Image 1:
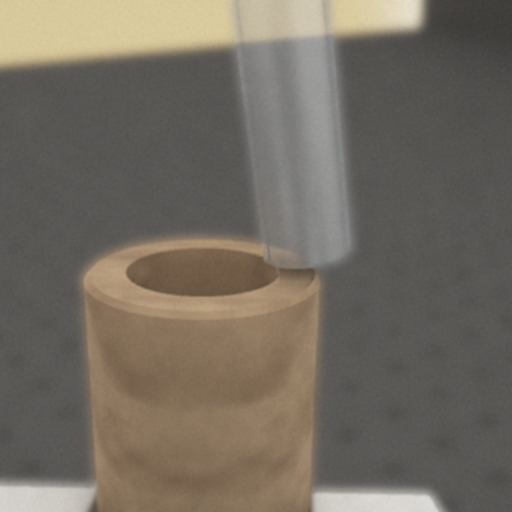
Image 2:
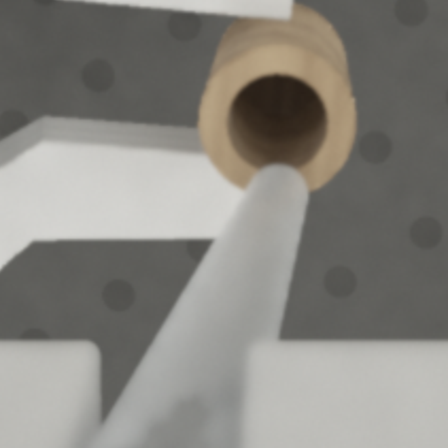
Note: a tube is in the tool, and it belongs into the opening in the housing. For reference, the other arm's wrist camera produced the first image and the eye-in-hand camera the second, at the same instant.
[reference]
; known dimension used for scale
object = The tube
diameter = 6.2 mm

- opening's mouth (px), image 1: [203, 270]
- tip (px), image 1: [307, 252]
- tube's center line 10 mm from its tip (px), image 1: [291, 108]
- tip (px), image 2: [277, 194]
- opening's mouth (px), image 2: [277, 123]
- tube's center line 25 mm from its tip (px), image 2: [265, 226]
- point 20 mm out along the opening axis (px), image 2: [274, 169]
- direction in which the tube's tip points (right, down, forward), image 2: [-0.03, 0.00, 1.00]
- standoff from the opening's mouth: 1.2 mm
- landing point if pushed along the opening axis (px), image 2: [278, 191]
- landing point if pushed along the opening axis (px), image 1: [306, 268]

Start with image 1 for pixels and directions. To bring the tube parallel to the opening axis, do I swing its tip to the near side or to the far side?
near side

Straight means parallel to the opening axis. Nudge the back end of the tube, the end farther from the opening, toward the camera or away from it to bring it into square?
Away from it

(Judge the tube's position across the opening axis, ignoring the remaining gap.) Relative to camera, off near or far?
Far

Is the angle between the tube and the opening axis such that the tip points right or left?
right

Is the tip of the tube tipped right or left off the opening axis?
right

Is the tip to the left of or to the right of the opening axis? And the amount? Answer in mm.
7.2 mm right

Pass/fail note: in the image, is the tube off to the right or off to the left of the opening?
Off to the right

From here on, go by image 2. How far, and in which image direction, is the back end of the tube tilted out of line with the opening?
2° to the left

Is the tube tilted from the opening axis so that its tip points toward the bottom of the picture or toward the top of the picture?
down

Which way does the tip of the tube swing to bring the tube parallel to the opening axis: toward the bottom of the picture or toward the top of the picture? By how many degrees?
8 deg up
